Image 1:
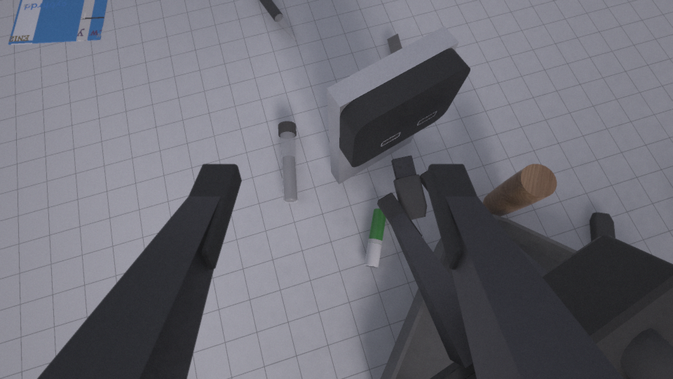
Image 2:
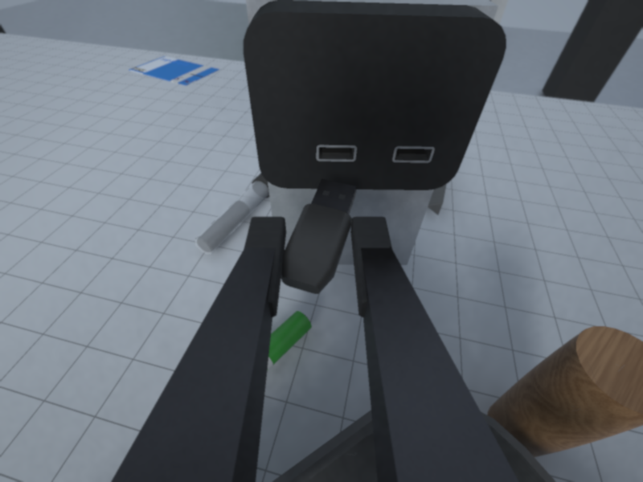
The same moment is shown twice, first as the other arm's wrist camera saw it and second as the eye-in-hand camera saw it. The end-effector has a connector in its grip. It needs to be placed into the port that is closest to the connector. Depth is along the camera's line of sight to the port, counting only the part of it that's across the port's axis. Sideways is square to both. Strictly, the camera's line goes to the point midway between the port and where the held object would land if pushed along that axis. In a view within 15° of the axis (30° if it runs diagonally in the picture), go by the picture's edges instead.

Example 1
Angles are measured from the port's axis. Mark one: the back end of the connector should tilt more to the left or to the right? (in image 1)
right
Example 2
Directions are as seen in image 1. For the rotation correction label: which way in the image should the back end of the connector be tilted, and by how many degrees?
Right, 21°
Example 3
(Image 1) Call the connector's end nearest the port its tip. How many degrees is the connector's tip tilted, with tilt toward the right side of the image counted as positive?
21°
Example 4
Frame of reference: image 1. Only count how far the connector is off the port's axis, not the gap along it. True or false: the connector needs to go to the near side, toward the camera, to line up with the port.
True
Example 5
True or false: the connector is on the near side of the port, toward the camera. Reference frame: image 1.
False
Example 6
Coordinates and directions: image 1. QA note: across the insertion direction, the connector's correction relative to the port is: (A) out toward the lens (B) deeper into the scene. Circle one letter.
A
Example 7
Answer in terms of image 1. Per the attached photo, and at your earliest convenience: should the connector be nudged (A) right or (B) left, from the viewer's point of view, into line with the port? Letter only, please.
A
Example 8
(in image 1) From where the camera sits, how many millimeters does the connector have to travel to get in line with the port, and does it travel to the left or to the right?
1 mm, to the right
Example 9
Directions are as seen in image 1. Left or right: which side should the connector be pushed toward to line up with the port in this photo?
right
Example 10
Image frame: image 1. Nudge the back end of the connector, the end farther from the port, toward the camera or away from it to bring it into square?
Toward the camera
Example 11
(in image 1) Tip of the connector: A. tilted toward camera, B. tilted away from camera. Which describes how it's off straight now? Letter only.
A
